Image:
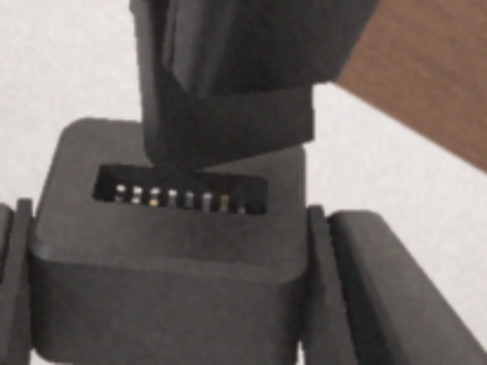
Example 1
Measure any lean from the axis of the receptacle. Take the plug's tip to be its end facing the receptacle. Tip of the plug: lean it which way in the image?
Left
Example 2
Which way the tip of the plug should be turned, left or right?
It should be turned to the left.
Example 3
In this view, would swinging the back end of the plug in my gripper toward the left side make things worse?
Yes
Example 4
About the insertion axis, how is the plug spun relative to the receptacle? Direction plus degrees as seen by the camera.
CCW 26.2°
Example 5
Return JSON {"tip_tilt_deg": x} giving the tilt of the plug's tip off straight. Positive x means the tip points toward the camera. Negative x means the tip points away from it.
{"tip_tilt_deg": 7.1}
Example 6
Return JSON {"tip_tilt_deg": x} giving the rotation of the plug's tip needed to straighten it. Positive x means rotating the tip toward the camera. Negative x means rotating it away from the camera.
{"tip_tilt_deg": -7.1}
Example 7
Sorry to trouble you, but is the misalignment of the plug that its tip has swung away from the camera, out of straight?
No
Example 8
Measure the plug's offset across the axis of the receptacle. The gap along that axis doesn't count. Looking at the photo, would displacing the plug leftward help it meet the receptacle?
Yes
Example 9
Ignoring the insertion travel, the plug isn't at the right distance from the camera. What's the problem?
It's too far from the camera.
